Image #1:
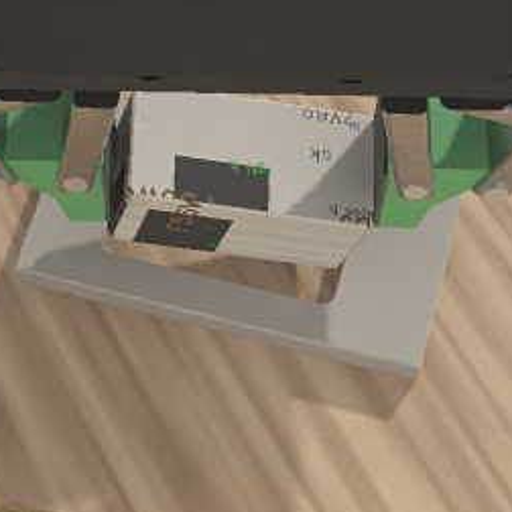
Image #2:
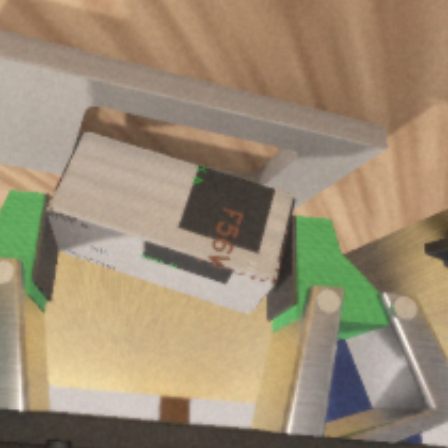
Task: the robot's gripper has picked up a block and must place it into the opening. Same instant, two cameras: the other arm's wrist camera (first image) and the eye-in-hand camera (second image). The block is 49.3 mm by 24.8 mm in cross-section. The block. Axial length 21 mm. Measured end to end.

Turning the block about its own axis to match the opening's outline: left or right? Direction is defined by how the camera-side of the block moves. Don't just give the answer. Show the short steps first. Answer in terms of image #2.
Across its leading end, its midline runs from (86, 158) to (280, 219)
Matched to the opening, that would run from (87, 145) to (270, 229)
So it's rolled about 14° left
Answer: right

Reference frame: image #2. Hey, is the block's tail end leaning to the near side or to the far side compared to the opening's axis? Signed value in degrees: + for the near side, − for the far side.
+5

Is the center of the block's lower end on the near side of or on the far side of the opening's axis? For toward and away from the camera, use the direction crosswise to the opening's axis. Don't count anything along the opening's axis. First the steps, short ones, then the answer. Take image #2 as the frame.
Image #2: leading end at (181, 188), opening at (181, 155)
Image #1: leading end at (227, 199), opening at (229, 225)
Let g be the gap along the axis, d the offset away from image #2's camera, and s the offset to the right in image #2
s ≈ 0.6 mm
In image #2 it looks 7.7 mm out along the axis: 0.88 g + 0.48 d = 7.7
In image #1 it looks 5.2 mm out along the axis: 0.5 g + 0.86 d - 0.08 s = 5.2
Solving: g = 7.9 mm, d = 1.5 mm
Answer: far side

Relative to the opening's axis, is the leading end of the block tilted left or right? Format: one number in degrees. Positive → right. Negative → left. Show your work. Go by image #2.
Leading end at (181, 188)
20 mm back along its center line: (155, 262)
If it were straight, that would be at (176, 269)
The difference has a component of 21.4 px left
At about 4.48 px/mm, that's 21.4 / 4.48 = 4.8 mm
Its tail end leans asin(4.8 / 20) = 14° that way, so its leading end points right
Answer: +14

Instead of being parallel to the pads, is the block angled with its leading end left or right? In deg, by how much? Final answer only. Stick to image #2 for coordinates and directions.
right, 14 degrees

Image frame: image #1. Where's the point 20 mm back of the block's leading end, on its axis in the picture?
(254, 155)

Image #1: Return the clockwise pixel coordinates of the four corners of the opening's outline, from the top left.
(131, 148), (360, 202), (332, 307), (97, 249)

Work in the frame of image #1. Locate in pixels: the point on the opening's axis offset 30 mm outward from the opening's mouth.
(233, 147)

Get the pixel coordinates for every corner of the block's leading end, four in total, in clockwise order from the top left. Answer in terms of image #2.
(83, 129), (296, 195), (267, 239), (89, 182)

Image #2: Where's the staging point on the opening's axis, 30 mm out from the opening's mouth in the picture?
(173, 276)

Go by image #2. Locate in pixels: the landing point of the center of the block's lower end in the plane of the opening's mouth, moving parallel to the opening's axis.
(183, 159)

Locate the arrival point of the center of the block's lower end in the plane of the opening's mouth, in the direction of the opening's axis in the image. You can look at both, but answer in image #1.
(226, 219)
